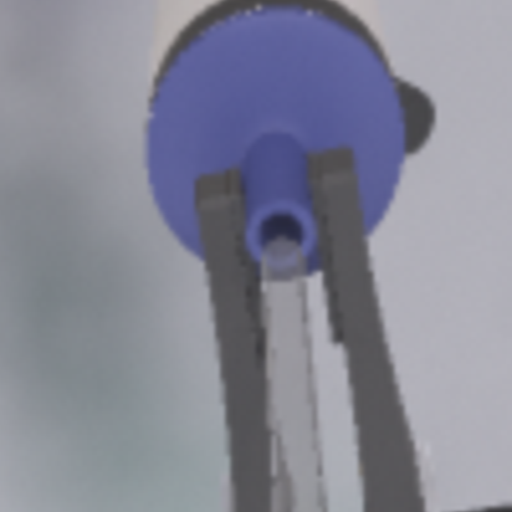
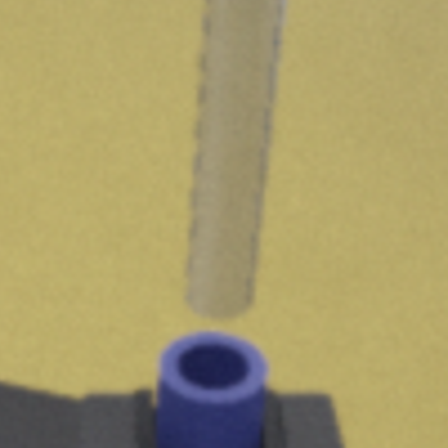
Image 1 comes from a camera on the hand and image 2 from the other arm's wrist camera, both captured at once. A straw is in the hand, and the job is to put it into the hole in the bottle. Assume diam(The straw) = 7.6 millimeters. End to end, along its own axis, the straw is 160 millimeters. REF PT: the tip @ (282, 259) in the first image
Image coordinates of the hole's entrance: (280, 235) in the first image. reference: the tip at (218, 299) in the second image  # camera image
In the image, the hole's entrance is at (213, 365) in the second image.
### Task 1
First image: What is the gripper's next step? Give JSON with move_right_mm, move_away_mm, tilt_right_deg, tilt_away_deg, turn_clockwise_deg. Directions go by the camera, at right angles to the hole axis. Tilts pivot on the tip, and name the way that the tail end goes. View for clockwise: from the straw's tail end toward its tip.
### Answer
{"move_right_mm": 0.0, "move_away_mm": 0.0, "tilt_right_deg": 0, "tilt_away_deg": 0, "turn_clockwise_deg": 0}
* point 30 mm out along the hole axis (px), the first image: (286, 315)
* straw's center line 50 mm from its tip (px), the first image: (293, 408)
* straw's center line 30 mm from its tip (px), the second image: (240, 45)
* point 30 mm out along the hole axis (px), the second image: (232, 136)
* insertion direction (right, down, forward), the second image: [0.00, 0.74, 0.67]
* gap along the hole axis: 9.7 mm
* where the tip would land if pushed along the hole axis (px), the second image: (213, 365)
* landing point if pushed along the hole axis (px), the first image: (280, 235)
